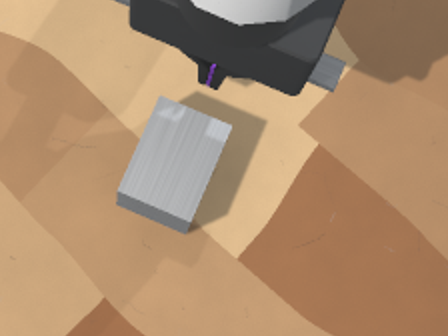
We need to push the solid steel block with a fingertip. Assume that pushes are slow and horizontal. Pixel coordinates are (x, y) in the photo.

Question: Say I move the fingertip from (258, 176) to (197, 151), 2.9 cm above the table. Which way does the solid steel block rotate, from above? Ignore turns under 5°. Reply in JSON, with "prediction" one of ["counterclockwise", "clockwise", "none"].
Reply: {"prediction": "counterclockwise"}
